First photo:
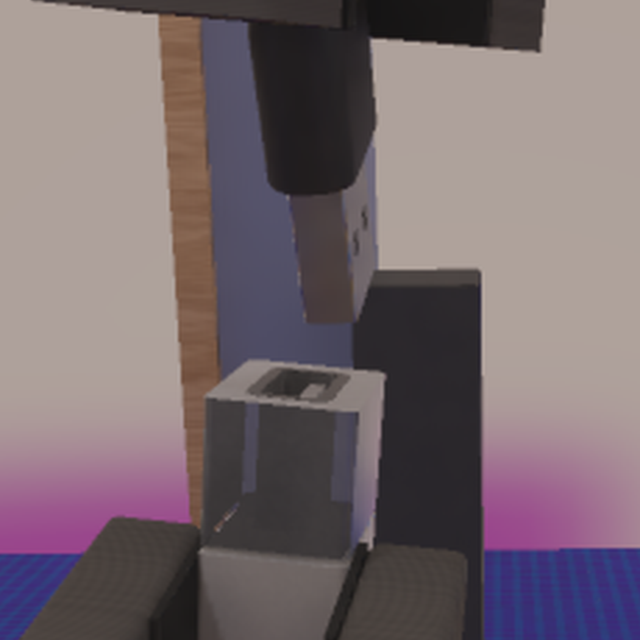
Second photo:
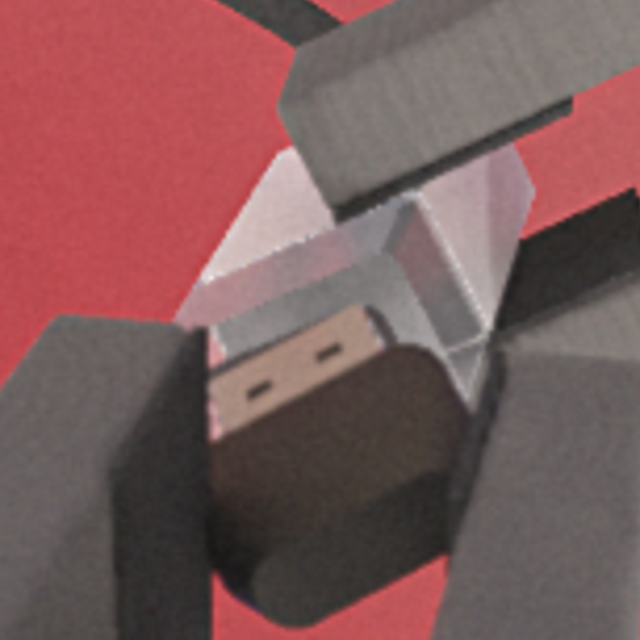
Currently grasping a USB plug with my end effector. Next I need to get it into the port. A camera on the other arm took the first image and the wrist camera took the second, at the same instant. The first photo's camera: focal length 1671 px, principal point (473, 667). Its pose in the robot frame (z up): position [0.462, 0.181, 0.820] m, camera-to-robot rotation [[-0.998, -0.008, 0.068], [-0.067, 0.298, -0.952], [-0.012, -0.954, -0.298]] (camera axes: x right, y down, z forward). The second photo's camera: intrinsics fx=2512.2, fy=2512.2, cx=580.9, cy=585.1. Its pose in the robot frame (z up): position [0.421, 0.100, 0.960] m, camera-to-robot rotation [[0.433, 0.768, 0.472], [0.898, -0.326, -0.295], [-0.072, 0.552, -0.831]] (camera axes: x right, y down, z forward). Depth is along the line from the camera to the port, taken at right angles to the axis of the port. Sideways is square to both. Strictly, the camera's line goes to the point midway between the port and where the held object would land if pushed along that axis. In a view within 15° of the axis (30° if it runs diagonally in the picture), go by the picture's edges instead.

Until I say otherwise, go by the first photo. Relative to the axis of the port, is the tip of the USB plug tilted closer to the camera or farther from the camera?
Farther
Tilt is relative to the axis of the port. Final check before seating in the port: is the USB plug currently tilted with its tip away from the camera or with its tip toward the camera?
It is tilted with its tip 16° away from the camera.
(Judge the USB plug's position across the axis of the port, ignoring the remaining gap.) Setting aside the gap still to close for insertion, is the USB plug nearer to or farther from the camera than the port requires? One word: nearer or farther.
nearer
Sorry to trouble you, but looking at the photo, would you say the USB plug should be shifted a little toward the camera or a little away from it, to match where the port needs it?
away
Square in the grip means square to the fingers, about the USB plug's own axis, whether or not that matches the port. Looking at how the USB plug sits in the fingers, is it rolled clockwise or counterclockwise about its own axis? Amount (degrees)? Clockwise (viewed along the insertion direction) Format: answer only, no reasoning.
Counterclockwise, 28 degrees
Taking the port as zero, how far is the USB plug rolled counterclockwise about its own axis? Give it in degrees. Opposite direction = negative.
0
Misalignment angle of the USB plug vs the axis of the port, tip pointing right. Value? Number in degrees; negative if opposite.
+10
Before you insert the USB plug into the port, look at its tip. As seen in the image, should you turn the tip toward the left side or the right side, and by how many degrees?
The left side, 10 degrees
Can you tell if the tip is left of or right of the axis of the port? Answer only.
Right
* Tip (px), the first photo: (341, 295)
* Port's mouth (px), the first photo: (300, 384)
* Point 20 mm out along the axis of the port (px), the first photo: (312, 150)
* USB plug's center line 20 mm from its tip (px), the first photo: (313, 57)
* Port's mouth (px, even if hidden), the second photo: (308, 379)
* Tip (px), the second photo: (298, 367)
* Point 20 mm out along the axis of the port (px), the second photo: (253, 495)
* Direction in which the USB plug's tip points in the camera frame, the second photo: [-0.23, -0.44, 0.87]
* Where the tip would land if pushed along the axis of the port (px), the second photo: (319, 322)
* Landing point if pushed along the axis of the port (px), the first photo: (335, 393)
